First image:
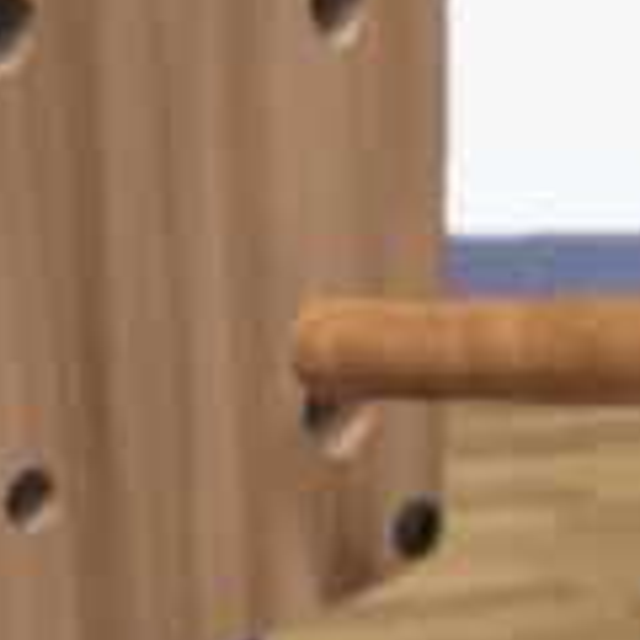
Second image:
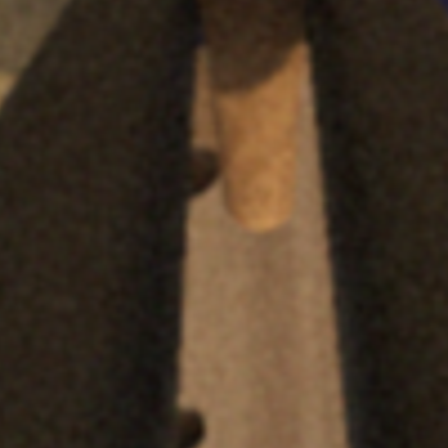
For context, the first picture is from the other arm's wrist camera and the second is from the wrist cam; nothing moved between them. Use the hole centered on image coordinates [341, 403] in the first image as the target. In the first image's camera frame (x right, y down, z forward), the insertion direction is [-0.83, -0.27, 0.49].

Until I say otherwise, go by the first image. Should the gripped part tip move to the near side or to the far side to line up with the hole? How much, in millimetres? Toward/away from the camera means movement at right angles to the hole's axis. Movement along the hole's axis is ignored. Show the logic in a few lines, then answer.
The first image: tip at (318, 349), hole at (341, 403)
The second image: tip at (259, 199), hole at (181, 168)
Let g be the gap along the axis, d the offset away from the first image's camera, and s the offset downward in the first image
s ≈ -4.6 mm
In the first image it looks -3.4 mm out along the axis: 0.76 g + 0.64 d + 0.01 s = -3.4
In the second image it looks 9.8 mm across the axis (right is positive): -0.87 d + 0.49 s = 9.8
Solving: g = 7.3 mm, d = -13.9 mm
So: far side, 13.9 mm
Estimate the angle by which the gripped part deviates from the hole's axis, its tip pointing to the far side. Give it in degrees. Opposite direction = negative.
+4
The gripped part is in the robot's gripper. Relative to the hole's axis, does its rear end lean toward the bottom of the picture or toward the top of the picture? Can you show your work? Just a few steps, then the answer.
Tip at (318, 349)
30 mm back along its center line: (571, 351)
If it were straight, that would be at (572, 416)
The difference has a component of 62.8 px toward the top of the picture
At about 11.54 px/mm, that's 62.8 / 11.54 = 5.4 mm
Its rear end leans asin(5.4 / 30) = 10° that way, so its tip points toward the bottom of the picture
So: up
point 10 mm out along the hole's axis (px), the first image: (415, 424)
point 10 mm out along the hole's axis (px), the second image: (176, 131)
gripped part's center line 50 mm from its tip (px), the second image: (253, 34)
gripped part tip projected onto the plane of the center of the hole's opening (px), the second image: (259, 223)
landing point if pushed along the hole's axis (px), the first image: (263, 335)
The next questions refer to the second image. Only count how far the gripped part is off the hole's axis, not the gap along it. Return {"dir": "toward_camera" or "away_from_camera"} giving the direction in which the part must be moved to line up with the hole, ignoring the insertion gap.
{"dir": "away_from_camera"}
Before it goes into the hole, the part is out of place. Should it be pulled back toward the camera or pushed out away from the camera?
Pushed out
